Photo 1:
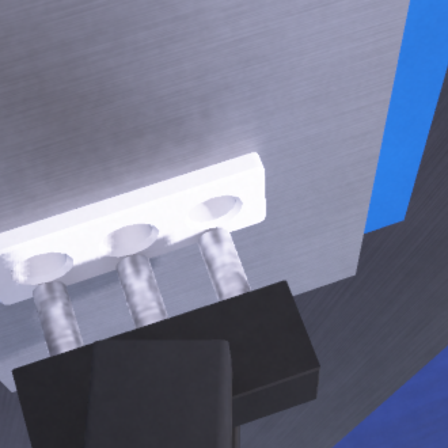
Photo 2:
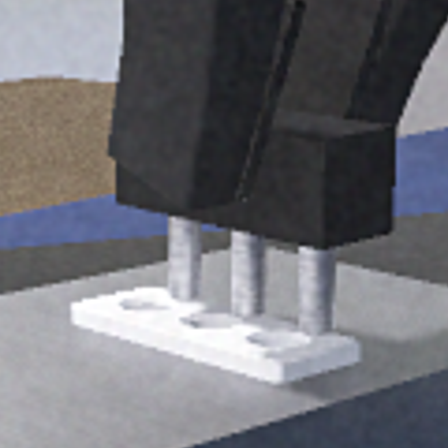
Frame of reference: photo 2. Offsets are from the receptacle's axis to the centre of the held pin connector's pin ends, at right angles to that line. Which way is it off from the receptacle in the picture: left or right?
Right

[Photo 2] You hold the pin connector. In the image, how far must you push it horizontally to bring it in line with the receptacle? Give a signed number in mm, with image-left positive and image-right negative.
+4.9 mm

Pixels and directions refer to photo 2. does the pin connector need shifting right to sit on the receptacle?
no

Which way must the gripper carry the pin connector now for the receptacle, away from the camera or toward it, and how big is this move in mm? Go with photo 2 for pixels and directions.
Toward the camera, 3.9 mm.

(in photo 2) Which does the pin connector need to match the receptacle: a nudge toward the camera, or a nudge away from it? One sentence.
It needs a nudge toward the camera.
